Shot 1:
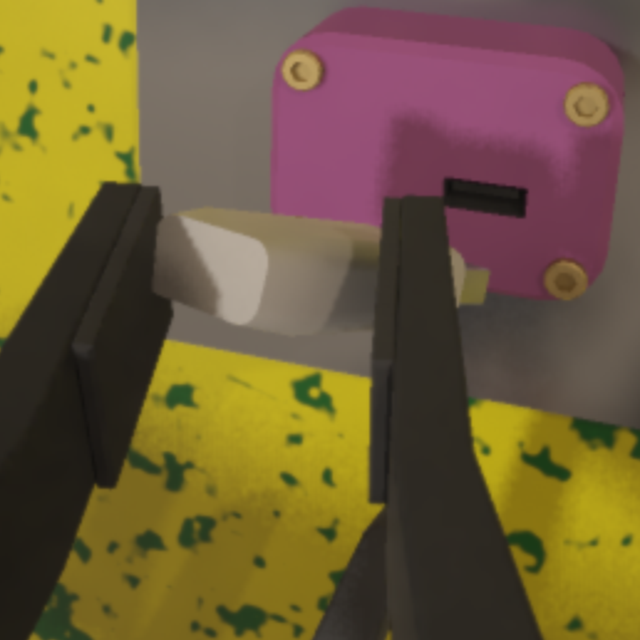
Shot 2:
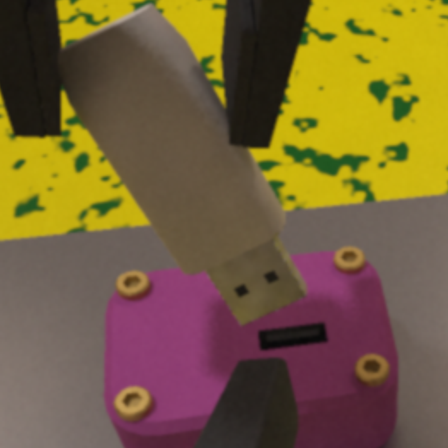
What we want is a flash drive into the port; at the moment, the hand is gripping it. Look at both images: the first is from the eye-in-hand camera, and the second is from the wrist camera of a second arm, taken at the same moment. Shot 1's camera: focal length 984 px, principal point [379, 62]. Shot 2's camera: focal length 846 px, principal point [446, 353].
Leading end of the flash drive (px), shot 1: [448, 274]
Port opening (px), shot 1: [484, 197]
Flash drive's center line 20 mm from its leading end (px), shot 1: [365, 272]
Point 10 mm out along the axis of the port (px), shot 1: [474, 226]
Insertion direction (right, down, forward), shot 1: [0.24, -0.27, 0.93]
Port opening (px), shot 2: [292, 336]
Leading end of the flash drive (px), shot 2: [274, 306]
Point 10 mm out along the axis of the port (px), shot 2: [288, 300]
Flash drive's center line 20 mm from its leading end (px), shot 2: [209, 201]
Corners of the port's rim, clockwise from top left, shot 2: [257, 330], [324, 321], [328, 342], [259, 351]
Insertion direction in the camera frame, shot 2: [-0.06, 0.60, 0.80]
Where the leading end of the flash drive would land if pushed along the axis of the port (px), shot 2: [282, 360]
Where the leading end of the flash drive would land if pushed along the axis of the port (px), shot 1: [465, 226]

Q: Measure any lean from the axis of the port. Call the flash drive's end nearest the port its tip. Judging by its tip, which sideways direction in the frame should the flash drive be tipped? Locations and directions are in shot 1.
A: Left

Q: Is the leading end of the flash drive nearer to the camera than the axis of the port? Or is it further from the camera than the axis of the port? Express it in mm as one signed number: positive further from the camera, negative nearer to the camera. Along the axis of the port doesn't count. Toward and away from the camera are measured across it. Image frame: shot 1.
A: 5.4

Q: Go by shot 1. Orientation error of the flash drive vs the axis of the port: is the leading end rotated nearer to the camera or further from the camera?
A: Further

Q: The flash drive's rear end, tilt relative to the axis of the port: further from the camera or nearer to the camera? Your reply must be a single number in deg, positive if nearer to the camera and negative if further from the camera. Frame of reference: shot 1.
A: 19

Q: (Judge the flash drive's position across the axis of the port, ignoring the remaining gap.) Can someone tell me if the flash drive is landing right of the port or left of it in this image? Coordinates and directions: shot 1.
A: It's landing left of it.

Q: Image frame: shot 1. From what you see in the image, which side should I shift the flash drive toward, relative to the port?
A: The right

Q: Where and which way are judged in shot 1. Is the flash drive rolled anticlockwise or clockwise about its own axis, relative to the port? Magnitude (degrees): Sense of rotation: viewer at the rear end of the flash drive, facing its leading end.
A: 0 degrees
